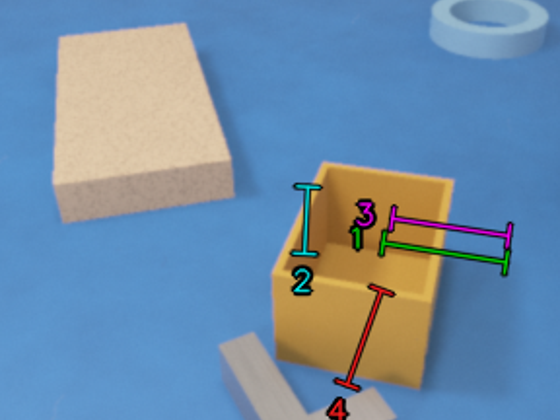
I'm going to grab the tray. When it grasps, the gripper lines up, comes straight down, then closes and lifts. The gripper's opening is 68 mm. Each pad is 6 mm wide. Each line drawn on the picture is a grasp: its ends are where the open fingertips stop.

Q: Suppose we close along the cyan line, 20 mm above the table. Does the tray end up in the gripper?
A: No.
